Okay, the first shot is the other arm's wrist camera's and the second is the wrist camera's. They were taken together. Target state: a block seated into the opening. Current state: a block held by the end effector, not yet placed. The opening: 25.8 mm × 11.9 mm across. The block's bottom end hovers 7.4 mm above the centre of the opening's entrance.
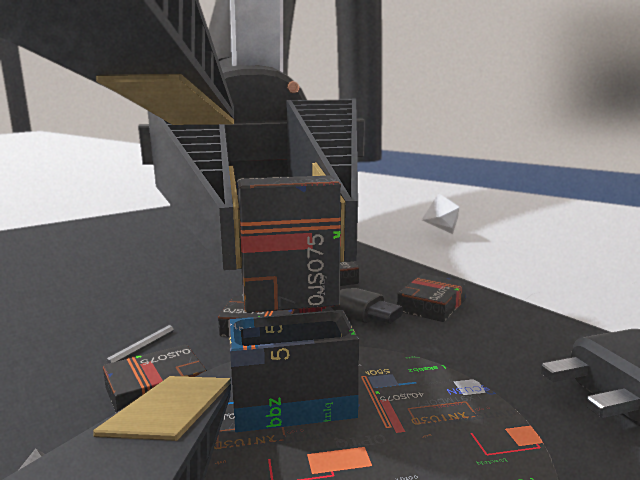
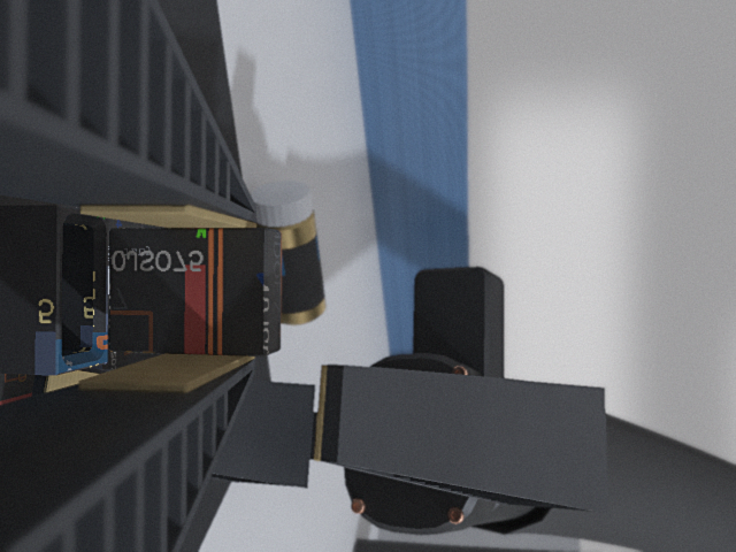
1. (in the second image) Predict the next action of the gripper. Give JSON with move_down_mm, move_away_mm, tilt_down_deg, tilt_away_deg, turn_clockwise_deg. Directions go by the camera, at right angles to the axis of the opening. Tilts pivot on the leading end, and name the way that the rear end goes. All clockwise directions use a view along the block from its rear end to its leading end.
{"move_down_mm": 0.1, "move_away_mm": -0.5, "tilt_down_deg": 0, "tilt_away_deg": 0, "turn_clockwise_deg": 0}
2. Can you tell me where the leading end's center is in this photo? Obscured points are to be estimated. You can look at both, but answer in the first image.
(290, 302)
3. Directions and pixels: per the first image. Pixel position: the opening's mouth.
(290, 327)
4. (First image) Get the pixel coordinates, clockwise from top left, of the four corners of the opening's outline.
(240, 322), (334, 314), (344, 333), (242, 342)
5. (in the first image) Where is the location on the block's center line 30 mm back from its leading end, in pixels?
(288, 187)
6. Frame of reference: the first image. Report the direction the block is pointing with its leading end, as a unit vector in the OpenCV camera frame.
[0.00, 0.96, 0.29]
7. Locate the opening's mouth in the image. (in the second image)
(85, 289)
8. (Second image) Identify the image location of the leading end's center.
(120, 289)
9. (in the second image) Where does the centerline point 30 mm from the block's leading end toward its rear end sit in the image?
(266, 291)
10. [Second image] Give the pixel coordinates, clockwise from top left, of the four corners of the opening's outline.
(68, 222), (102, 226), (100, 350), (67, 357)
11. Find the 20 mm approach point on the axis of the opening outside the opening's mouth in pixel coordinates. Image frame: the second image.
(179, 291)
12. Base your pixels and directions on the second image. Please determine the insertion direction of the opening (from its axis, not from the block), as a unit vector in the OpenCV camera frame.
[-0.99, -0.01, 0.17]
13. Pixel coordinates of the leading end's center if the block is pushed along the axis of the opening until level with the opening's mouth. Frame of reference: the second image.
(86, 288)
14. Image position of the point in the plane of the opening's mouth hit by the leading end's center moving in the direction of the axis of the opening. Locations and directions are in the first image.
(291, 328)
